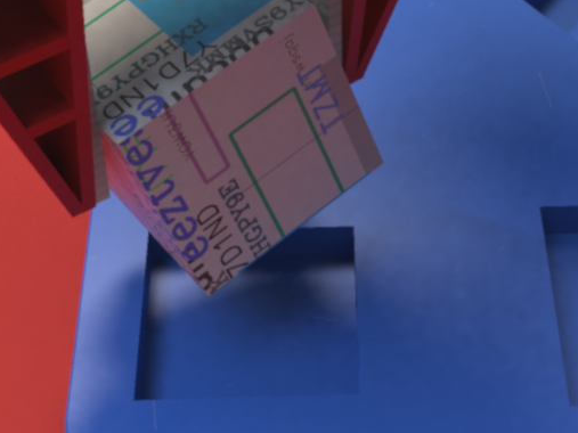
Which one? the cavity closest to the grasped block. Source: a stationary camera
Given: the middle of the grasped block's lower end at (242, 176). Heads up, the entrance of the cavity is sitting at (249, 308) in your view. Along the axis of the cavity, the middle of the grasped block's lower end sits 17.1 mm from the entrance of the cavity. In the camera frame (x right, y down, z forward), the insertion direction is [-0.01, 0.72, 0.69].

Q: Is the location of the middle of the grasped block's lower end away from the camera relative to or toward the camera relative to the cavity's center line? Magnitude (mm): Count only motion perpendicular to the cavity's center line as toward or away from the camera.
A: Away, 8.3 mm

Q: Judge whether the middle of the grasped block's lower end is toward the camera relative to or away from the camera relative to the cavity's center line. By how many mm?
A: Away, 8.3 mm

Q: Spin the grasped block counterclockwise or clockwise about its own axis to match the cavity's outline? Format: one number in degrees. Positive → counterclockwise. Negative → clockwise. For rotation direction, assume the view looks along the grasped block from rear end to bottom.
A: -34

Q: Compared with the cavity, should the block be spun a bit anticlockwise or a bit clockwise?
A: clockwise

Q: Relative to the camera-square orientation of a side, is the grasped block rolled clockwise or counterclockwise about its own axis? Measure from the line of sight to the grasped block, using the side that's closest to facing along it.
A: Counterclockwise

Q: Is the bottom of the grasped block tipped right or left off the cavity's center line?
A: Right

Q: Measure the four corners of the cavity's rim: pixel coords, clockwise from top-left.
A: (148, 231), (353, 226), (360, 393), (133, 400)

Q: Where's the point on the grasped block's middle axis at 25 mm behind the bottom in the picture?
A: (170, 41)

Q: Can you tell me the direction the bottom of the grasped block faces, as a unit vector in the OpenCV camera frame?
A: [0.28, 0.68, 0.68]

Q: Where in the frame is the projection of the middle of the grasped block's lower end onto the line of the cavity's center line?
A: (242, 223)

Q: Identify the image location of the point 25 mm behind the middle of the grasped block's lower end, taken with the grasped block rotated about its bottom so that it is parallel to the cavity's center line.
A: (231, 32)

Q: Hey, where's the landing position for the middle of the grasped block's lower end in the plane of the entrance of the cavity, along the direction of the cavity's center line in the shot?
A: (248, 261)
